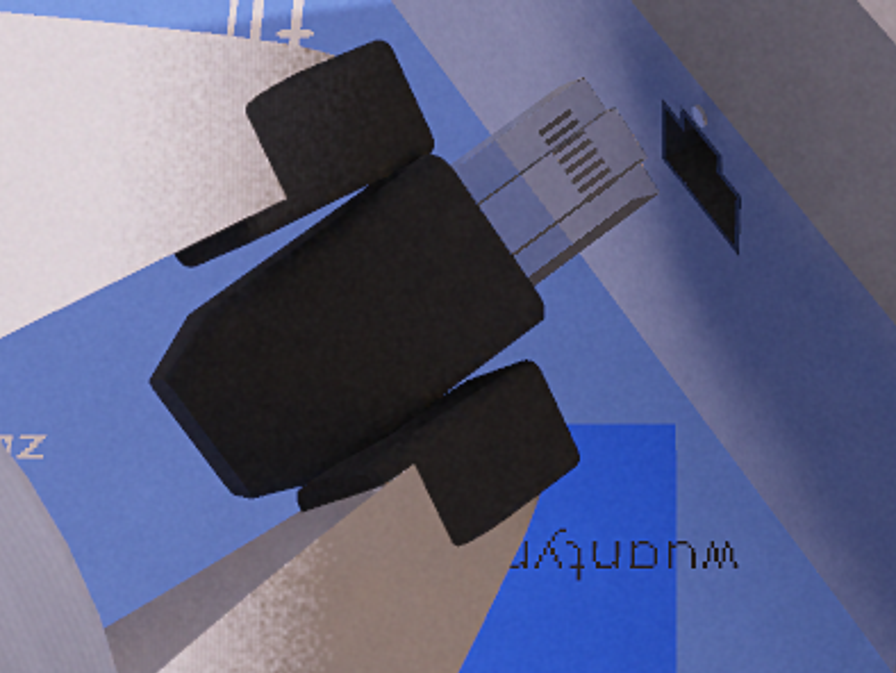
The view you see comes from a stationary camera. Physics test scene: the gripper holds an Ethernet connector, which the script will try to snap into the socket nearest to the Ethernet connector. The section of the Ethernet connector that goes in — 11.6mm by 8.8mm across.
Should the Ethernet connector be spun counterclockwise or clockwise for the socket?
Counterclockwise
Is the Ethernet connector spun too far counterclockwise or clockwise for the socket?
Clockwise
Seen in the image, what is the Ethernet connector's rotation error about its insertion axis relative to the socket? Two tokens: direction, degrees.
clockwise 39
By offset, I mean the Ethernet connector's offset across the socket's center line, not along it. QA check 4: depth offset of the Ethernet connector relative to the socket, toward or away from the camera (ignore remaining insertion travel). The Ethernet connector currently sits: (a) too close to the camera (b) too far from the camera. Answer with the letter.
a
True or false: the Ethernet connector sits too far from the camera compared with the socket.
False
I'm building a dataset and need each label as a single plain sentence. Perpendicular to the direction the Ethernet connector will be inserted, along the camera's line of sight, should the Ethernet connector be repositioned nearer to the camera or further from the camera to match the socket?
It should be repositioned further from the camera.
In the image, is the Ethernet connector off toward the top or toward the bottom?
Top
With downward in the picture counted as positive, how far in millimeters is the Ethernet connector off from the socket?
-6.5 mm
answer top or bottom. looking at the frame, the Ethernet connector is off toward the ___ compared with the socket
top
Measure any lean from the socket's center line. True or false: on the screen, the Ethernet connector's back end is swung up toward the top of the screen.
False
